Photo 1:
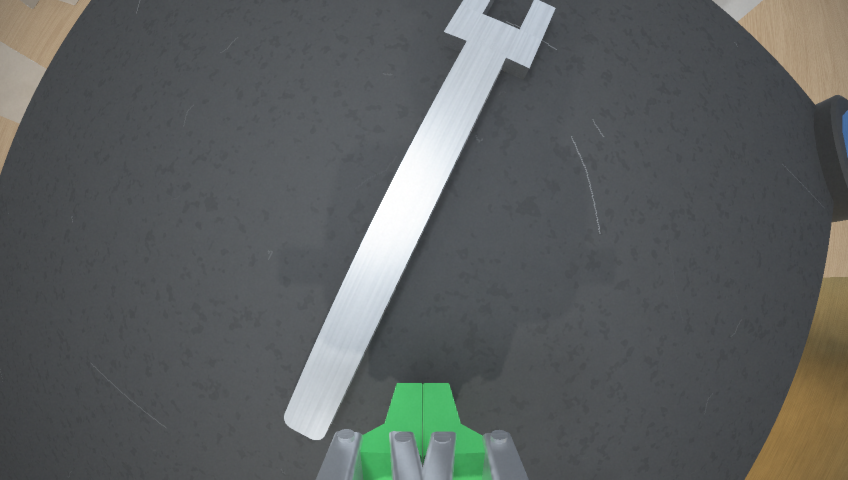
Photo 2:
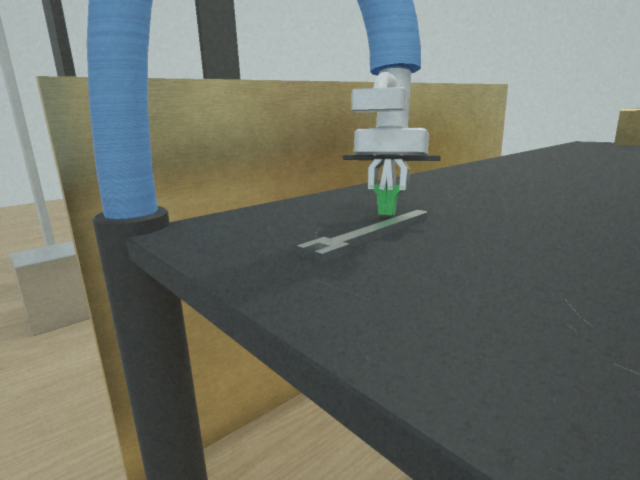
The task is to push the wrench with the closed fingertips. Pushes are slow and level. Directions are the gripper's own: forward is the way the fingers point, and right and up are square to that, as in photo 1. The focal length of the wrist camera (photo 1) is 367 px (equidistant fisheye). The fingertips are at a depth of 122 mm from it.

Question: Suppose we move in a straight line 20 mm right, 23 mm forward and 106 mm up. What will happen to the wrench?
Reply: It slides along with almost no turn.

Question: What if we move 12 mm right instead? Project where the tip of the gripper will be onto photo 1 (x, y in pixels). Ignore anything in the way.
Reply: [456, 407]

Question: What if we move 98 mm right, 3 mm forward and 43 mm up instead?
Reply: [673, 286]

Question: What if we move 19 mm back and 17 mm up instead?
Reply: [422, 396]
